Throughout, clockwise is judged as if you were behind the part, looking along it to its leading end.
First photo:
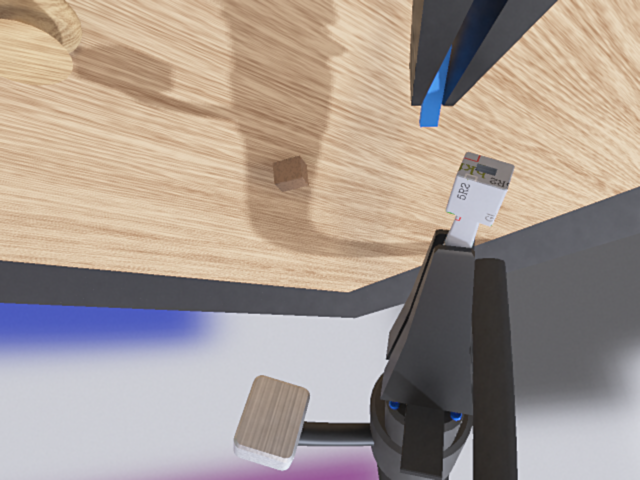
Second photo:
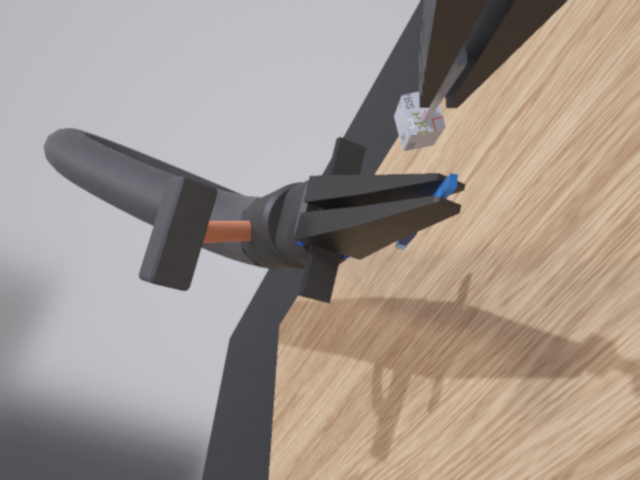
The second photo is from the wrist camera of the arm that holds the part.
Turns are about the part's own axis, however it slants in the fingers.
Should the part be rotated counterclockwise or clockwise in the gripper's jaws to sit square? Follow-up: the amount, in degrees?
clockwise, 13.6°

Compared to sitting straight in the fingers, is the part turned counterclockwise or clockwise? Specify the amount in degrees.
counterclockwise, 13.6°
